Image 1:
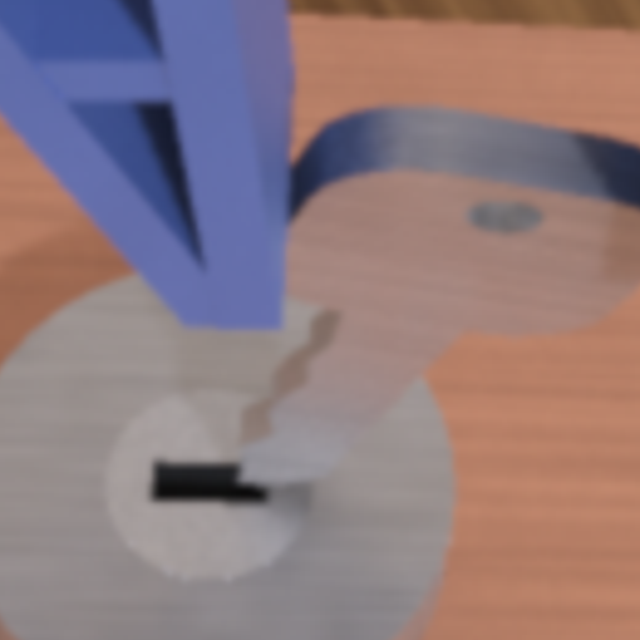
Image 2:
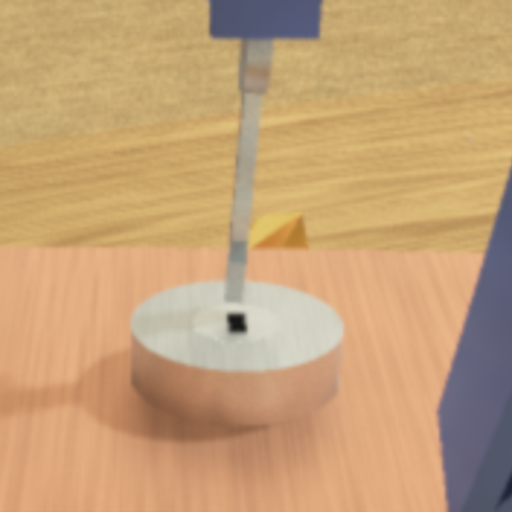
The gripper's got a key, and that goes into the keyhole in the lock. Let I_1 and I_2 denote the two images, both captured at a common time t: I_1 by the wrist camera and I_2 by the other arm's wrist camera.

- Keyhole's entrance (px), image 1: (209, 483)
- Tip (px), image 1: (256, 464)
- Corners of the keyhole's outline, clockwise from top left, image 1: (152, 461), (268, 465), (267, 505), (150, 501)
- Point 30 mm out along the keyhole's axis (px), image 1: (207, 272)
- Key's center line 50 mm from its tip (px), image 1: (527, 160)
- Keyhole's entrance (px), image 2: (237, 323)
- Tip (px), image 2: (233, 301)
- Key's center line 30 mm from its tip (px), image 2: (251, 101)
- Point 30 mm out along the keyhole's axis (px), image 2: (242, 130)
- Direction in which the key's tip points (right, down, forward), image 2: [-0.08, 0.95, 0.29]
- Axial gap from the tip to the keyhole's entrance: 0.22 cm
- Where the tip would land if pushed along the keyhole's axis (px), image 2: (232, 314)
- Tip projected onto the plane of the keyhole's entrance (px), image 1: (256, 477)

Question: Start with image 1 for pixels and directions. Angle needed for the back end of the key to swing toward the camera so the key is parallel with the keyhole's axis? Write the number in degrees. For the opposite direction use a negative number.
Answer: -5

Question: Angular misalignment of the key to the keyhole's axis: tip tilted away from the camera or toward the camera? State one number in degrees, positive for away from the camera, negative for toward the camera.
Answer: 5

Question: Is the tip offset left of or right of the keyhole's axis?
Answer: Right

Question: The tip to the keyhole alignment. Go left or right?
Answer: Left

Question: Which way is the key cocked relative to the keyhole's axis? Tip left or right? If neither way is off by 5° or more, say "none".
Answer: Left

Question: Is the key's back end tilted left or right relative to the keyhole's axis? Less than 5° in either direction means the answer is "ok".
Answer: Right

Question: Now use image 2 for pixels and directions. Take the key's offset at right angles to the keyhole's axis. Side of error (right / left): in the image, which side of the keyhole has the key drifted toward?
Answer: Left
